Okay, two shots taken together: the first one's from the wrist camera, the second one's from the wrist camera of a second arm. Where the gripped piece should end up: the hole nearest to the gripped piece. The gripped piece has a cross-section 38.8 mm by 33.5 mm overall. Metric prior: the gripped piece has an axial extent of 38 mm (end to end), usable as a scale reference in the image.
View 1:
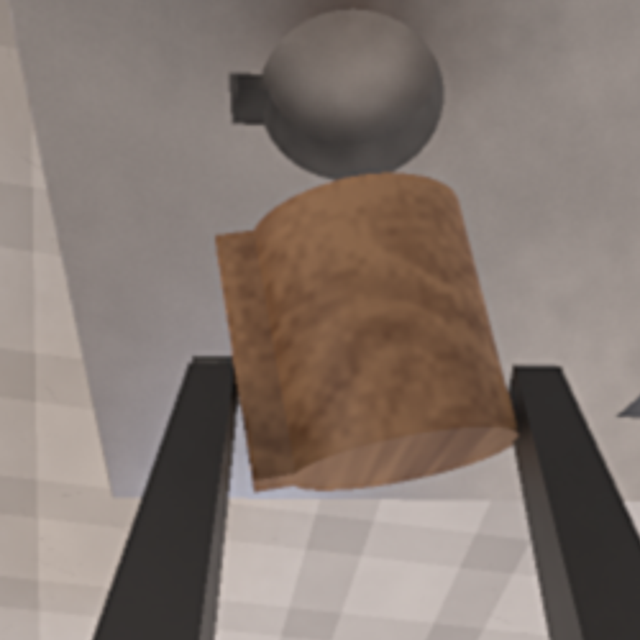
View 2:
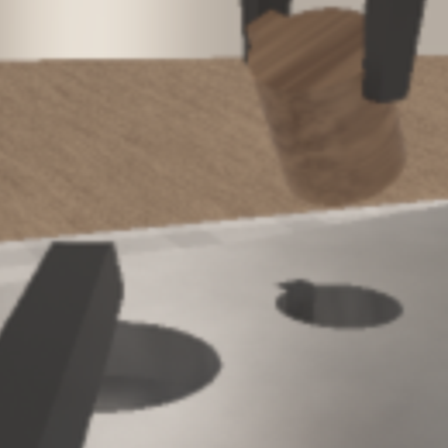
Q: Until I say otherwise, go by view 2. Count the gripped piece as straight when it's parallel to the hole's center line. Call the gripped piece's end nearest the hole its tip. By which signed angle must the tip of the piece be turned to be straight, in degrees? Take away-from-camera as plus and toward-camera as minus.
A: -29°
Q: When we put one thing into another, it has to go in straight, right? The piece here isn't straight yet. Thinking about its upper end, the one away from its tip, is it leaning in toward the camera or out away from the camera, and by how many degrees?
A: In toward the camera, 29 degrees.
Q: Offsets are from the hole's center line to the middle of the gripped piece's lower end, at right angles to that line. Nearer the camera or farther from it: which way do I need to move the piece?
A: Farther from it.
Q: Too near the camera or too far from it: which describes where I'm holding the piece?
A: Too near the camera.
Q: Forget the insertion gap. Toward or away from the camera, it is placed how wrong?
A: Too much toward the camera
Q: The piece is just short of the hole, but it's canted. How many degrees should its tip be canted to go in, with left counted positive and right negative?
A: +14°
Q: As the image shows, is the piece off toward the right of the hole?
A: No
